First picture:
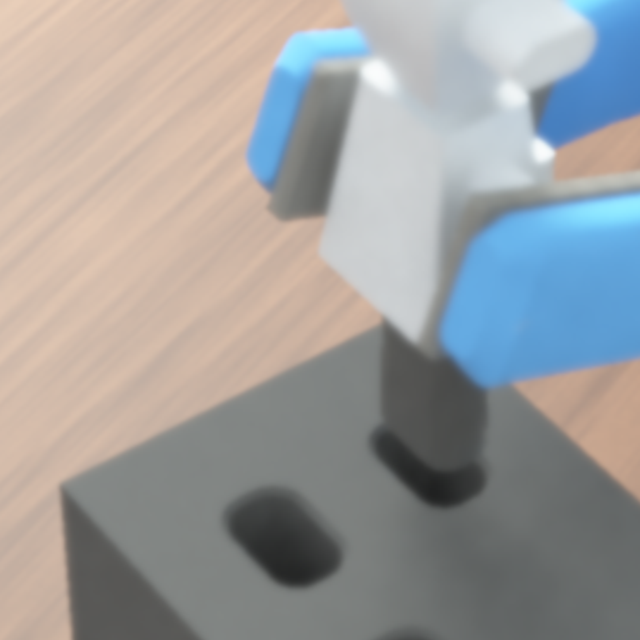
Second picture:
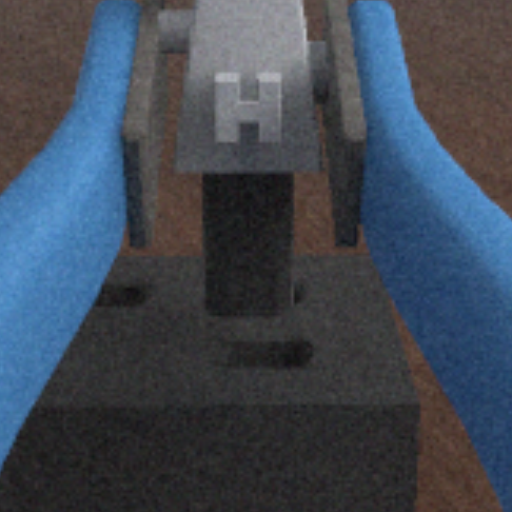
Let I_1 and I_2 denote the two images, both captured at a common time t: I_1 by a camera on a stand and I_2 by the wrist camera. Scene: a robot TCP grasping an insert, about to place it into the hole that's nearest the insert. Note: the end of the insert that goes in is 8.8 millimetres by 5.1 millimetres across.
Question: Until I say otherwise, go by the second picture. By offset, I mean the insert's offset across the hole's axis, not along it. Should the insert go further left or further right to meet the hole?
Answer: right
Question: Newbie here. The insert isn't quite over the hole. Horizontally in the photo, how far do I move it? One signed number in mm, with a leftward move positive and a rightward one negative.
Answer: -1.2 mm
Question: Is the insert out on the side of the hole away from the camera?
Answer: Yes
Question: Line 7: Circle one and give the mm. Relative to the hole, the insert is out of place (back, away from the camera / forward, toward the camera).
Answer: Back, away from the camera, 0.8 mm
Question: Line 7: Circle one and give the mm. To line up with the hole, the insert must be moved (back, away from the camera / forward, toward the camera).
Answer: Forward, toward the camera, 0.8 mm
